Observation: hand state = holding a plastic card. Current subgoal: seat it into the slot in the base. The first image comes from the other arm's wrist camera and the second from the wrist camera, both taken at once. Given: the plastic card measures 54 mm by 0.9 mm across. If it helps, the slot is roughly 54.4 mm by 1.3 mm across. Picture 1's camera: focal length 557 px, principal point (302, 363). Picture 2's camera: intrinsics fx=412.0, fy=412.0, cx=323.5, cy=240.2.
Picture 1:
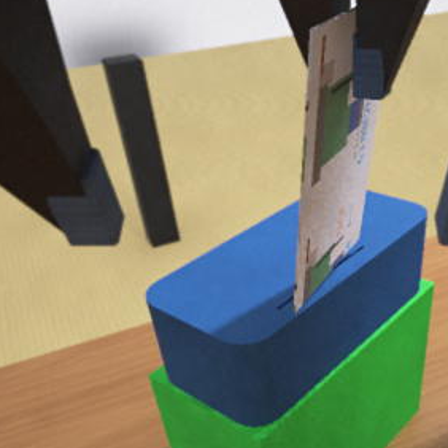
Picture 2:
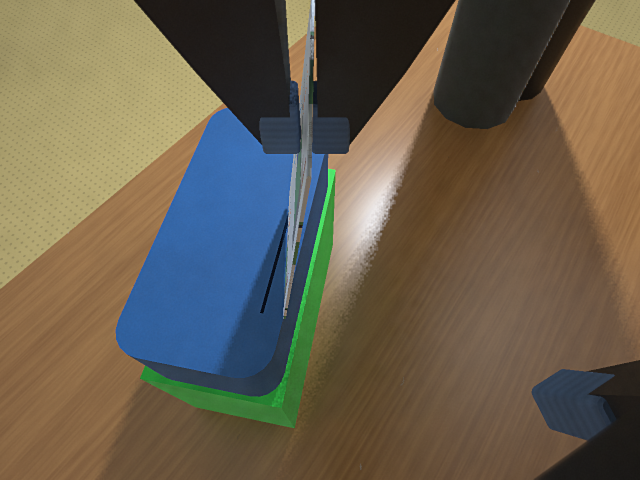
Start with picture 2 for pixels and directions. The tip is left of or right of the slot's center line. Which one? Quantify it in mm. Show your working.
Tip at (287, 251), slot at (279, 249)
Gap along the axis ≈ 3.8 mm
Pushed straight in, it lands at (288, 256)
Its miss has a component of 7.6 px right
Scale that way ≈ 2.51 px/mm
Offset = 7.6 / 2.51 = 3.0 mm
So: right, 3.0 mm

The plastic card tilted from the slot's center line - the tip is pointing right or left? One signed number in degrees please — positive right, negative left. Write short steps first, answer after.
Tip at (287, 251)
50 mm back along its center line: (297, 175)
If it were straight, that would be at (274, 170)
The difference has a component of 22.2 px right
At about 3.51 px/mm, that's 22.2 / 3.51 = 6.3 mm
Its top leans asin(6.3 / 50) = 7° that way, so its tip points left
So: -7

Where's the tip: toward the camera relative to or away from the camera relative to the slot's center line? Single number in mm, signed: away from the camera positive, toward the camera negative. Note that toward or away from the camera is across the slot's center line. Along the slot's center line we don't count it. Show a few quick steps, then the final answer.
Picture 2: tip at (287, 251), slot at (279, 249)
Picture 1: tip at (328, 272), slot at (323, 275)
Let g be the gap along the axis, d the offset away from picture 2's camera, and s the offset to the right in picture 2
s ≈ 3.0 mm
In picture 2 it looks -1.5 mm out along the axis: 0.48 g + 0.88 d - 0.02 s = -1.5
In picture 1 it looks 0.9 mm out along the axis: 0.85 g + 0.51 d - 0.14 s = 0.9
Solving: g = 3.8 mm, d = -3.7 mm
So: -3.7

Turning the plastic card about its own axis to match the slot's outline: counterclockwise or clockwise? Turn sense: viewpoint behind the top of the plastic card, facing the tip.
clockwise

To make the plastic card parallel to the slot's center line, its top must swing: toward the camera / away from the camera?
away
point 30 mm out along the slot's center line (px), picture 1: (321, 201)
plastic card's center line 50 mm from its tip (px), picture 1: (343, 140)
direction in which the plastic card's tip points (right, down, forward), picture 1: [-0.06, 0.70, 0.71]
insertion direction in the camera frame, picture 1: [0.05, 0.76, 0.65]
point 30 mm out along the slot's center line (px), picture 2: (271, 208)
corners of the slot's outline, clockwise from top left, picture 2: (292, 197), (295, 197), (264, 311), (260, 310)
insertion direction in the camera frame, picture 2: [0.00, 0.49, 0.87]
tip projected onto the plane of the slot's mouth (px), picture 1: (328, 281)

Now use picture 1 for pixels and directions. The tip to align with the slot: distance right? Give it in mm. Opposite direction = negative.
-2.0

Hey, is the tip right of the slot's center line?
yes

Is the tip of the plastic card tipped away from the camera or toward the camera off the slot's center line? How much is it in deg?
away, 5°
